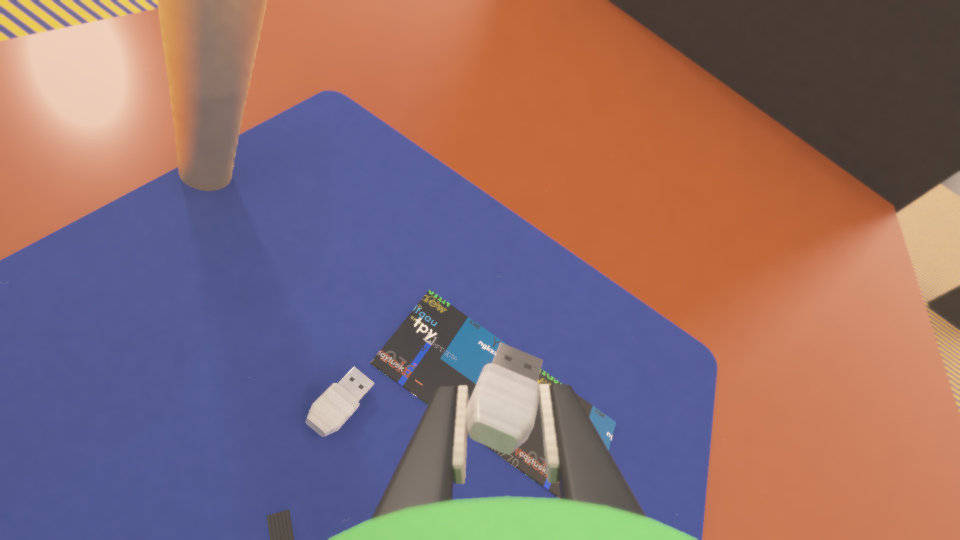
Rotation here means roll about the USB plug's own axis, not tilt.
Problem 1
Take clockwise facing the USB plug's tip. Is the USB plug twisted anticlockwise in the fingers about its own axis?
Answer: yes
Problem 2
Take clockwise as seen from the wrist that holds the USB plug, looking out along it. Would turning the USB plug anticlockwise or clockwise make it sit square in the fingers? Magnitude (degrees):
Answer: anticlockwise, 20°
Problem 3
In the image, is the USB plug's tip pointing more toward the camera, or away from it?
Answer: away
